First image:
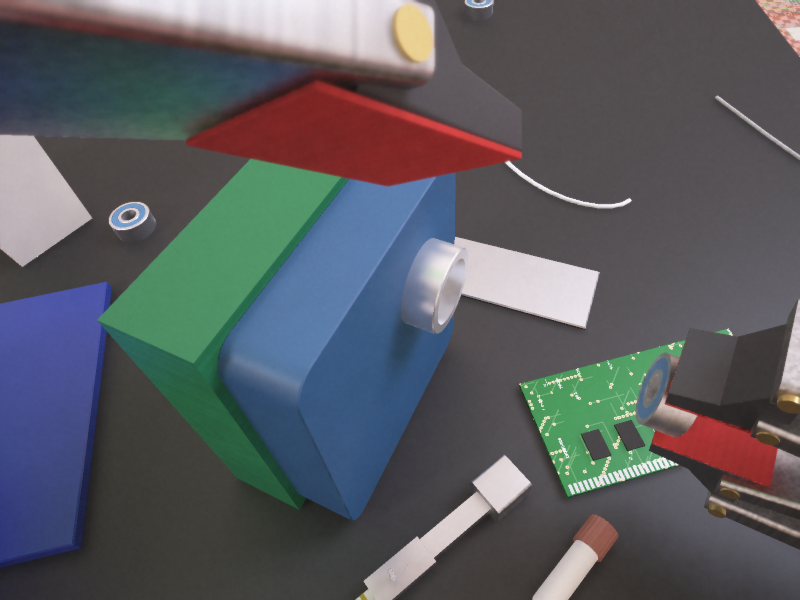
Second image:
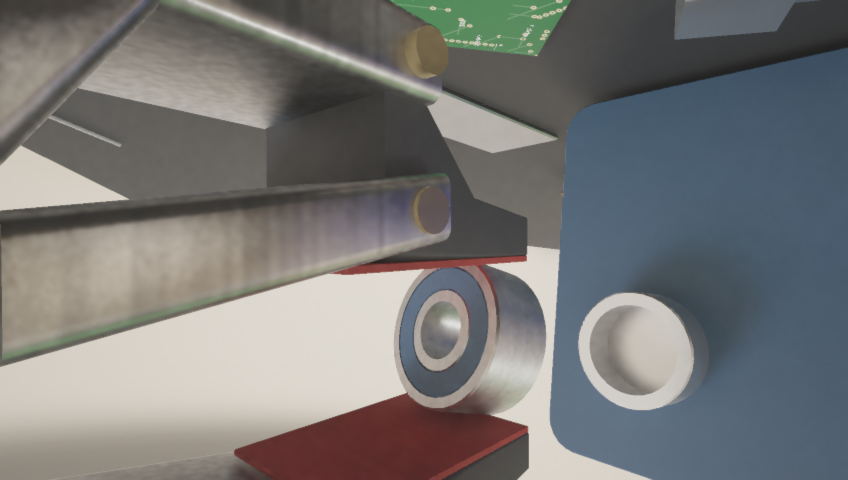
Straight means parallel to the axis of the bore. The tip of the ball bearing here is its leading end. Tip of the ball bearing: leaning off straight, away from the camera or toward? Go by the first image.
Toward

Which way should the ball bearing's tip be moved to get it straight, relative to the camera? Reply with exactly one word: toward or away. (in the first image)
away

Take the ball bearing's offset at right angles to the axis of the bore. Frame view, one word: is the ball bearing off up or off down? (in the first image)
down

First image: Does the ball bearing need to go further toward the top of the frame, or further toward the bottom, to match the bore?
Further toward the top

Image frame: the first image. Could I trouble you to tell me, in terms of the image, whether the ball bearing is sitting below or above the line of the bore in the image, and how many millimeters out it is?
Below, 7.6 mm
